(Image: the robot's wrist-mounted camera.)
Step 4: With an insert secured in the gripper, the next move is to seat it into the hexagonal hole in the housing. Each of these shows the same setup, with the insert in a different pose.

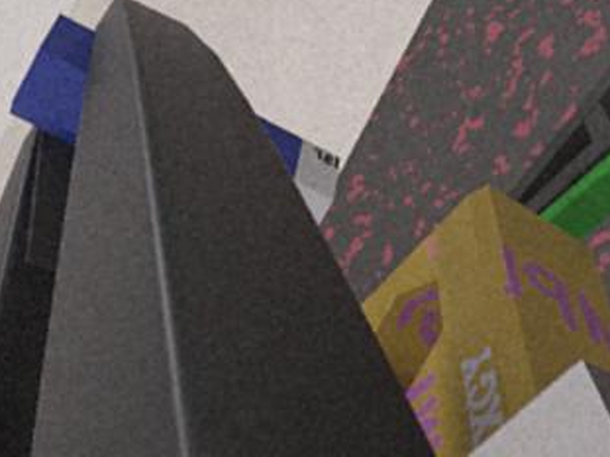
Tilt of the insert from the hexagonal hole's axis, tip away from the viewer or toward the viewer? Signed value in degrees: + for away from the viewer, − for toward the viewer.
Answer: -3
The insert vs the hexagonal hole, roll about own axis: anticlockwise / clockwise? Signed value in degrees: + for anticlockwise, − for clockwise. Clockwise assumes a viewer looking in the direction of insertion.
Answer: -13

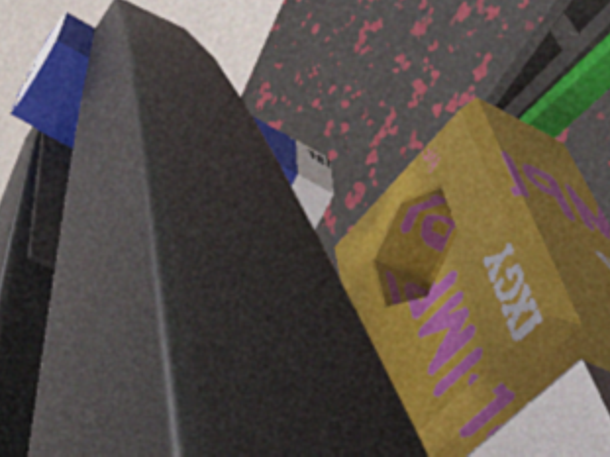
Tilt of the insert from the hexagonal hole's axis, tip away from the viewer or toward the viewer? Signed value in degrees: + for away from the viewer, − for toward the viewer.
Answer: -4
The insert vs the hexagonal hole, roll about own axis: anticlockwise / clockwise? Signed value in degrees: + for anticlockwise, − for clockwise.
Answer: 0

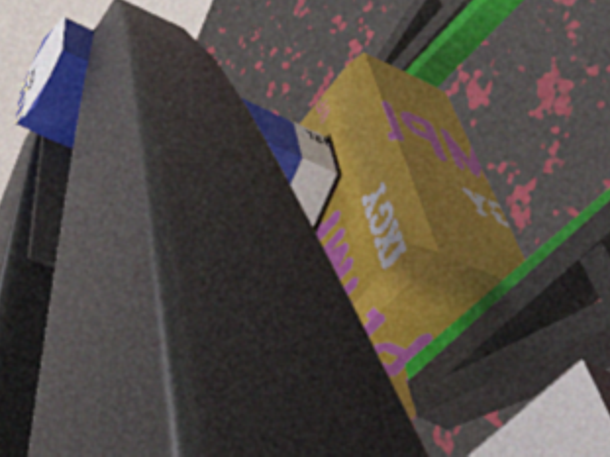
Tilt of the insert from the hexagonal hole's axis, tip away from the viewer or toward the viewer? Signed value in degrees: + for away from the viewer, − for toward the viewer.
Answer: 0
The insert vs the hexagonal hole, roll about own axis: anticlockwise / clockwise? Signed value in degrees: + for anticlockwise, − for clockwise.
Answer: 0

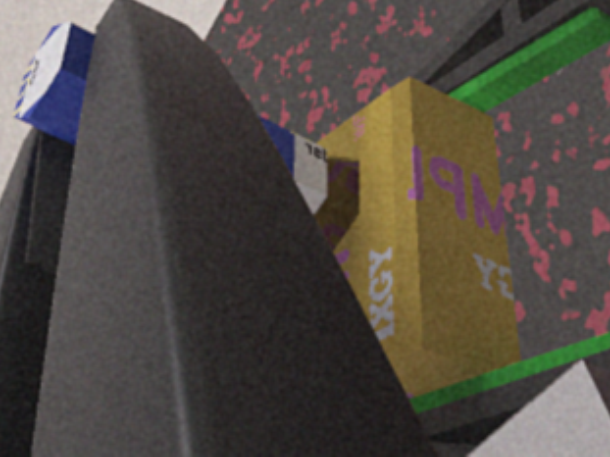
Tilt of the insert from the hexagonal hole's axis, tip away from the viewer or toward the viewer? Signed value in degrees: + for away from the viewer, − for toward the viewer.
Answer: 3
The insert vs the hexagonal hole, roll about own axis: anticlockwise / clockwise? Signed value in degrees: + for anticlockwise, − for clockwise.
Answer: 1

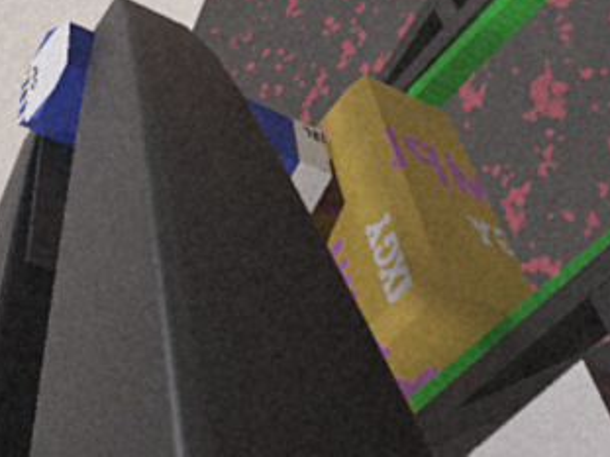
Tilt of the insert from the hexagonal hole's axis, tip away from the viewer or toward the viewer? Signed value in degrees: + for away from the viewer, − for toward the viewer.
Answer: 4
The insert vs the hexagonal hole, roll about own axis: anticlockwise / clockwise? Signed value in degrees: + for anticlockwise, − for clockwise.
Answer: -10

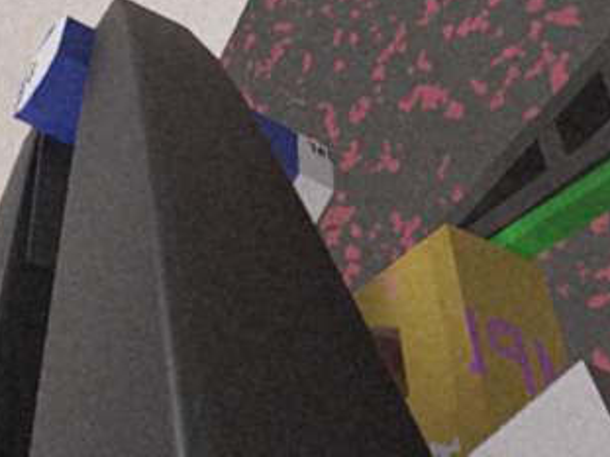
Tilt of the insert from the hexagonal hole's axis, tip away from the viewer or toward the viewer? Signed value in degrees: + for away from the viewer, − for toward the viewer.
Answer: -3
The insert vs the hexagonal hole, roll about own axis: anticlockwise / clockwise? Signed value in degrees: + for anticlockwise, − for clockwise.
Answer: 2

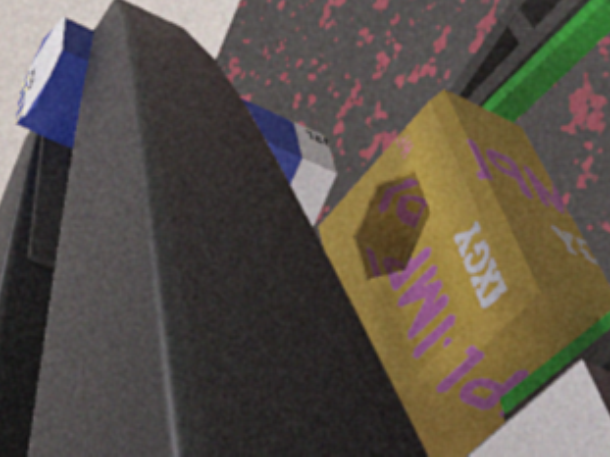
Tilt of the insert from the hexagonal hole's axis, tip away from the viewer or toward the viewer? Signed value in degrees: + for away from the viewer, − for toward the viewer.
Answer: 0
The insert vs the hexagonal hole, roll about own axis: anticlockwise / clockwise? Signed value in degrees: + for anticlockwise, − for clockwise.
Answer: 0

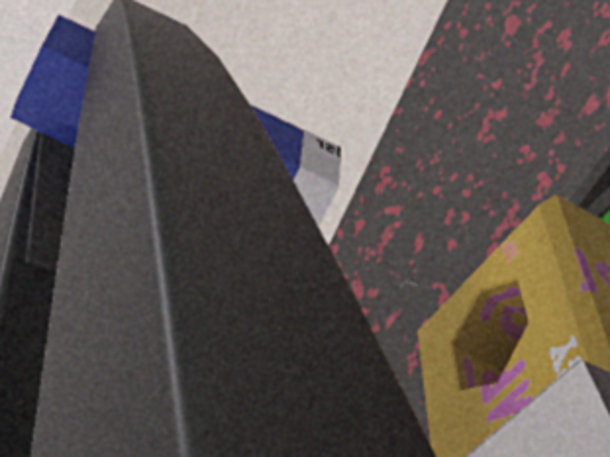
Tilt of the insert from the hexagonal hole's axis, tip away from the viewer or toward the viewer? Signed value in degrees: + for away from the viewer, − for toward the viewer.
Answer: -2
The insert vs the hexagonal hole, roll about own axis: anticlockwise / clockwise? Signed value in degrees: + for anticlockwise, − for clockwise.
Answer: -6
